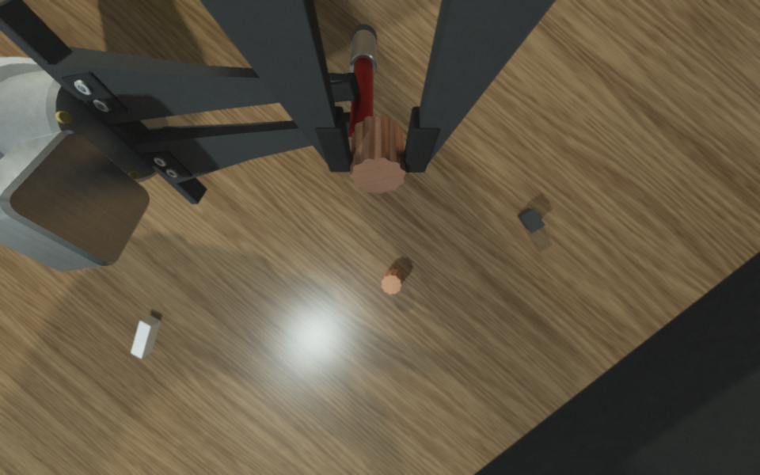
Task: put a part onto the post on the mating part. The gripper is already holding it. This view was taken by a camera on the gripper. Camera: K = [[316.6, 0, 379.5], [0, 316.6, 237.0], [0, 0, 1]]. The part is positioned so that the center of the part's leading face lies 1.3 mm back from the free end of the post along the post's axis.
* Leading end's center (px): [377, 135]
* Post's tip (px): [361, 132]
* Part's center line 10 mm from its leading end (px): [377, 158]
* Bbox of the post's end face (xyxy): [349, 121, 373, 142]
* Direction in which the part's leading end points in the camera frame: [-0.01, -0.88, 0.47]
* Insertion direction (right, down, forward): [-0.01, -0.81, 0.59]
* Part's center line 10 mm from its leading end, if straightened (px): [378, 155]
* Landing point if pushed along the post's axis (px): [377, 133]
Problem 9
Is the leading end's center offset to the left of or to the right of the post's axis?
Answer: Right
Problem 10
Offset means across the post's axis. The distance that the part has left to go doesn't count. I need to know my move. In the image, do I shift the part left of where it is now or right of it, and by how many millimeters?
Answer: Left of it, 5.7 mm
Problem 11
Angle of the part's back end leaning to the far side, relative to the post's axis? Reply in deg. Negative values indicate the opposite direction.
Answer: 8
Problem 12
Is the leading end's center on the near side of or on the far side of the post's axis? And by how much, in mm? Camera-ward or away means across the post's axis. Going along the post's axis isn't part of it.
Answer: 0.4 mm to the far side
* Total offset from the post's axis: 5.7 mm
